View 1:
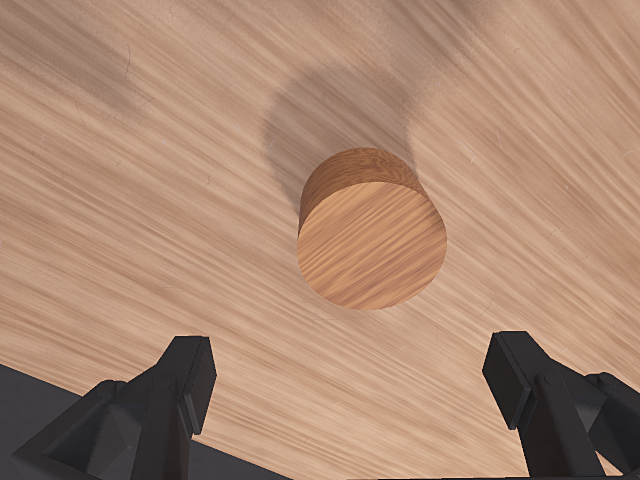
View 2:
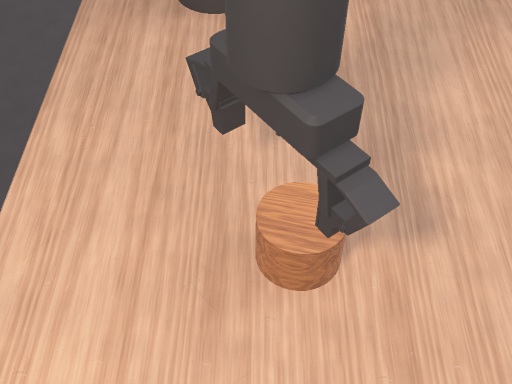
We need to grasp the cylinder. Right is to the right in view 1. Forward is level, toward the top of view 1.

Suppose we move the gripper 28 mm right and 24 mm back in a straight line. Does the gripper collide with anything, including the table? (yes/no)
no
